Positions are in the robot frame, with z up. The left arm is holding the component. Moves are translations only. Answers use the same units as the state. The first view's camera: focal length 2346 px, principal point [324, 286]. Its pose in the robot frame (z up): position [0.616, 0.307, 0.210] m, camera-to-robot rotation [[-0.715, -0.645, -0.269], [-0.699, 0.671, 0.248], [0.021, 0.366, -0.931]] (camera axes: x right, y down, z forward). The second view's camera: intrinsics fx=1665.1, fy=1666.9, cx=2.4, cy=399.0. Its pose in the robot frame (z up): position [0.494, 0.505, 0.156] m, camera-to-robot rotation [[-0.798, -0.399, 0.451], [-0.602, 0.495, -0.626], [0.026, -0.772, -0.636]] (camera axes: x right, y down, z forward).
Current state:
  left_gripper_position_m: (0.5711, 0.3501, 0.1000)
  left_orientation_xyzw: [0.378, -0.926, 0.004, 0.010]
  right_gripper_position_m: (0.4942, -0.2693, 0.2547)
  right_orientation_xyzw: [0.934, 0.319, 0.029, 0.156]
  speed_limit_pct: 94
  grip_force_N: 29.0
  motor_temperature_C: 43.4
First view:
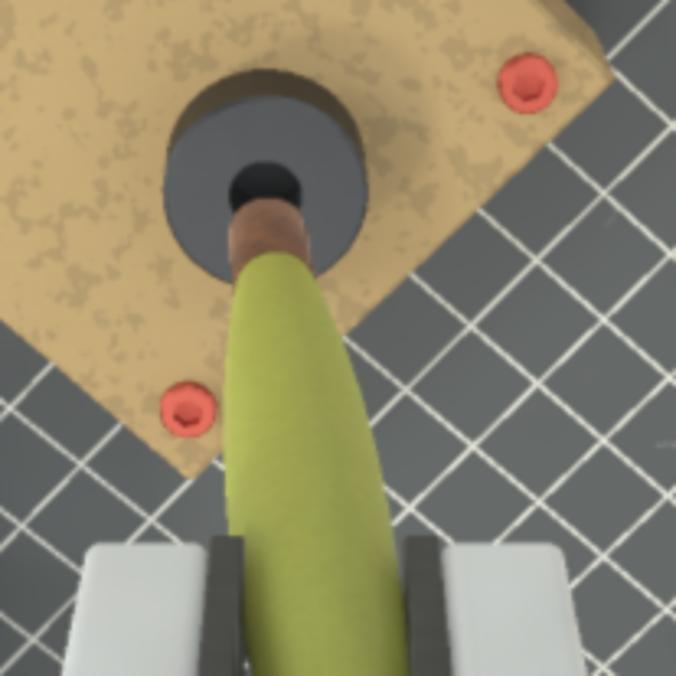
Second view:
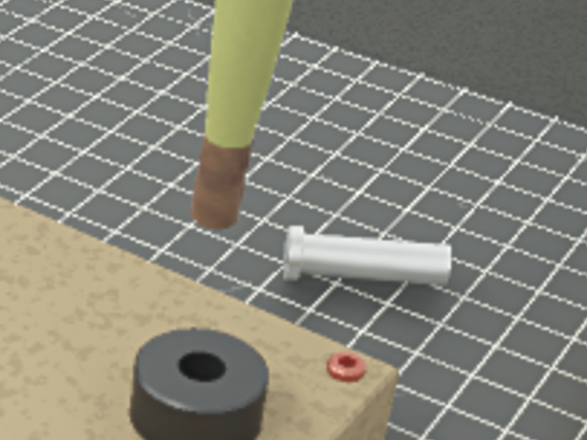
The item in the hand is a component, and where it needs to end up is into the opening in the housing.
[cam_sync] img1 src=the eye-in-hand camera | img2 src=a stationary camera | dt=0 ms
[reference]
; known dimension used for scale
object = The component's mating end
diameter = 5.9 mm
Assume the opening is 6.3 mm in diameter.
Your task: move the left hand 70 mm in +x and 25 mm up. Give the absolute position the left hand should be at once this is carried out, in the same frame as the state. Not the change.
(0.6411, 0.3501, 0.1250)
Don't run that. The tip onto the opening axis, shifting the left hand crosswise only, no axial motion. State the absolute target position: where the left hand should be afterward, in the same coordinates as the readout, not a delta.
(0.5685, 0.3531, 0.1000)
